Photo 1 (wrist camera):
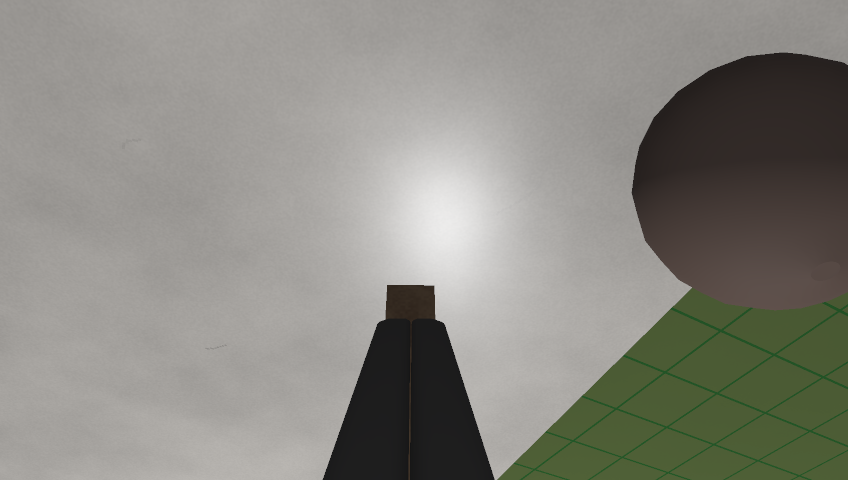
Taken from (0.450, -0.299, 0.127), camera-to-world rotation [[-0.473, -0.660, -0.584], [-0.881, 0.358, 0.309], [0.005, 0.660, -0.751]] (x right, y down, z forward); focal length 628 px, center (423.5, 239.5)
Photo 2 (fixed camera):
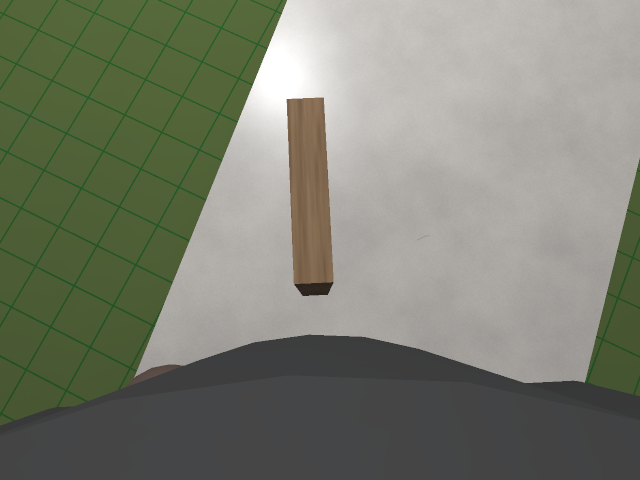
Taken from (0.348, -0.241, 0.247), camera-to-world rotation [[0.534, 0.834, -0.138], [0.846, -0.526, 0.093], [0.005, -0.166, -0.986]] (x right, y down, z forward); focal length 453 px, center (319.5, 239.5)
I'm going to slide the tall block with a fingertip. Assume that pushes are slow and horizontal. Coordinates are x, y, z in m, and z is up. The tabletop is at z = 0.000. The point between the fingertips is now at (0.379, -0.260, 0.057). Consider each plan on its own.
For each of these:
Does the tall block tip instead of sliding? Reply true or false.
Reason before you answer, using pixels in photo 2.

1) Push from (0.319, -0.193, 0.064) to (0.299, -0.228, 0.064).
Center of mass: (311, 215)
Path: (376, 194) to (280, 198)
The push is 0.064 m up, and the edge of the base is 0.007 m past the center of mass.
Tipping takes table friction over about 0.1, and most tables have more.
Answer: true

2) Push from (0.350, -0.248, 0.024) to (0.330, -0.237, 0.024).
Center of mass: (311, 215)
Path: (305, 327) to (303, 280)
The push is 0.024 m up, and the edge of the base is 0.034 m past the center of mass.
Tipping takes table friction over about 1.4, and most tables have less.
Answer: false
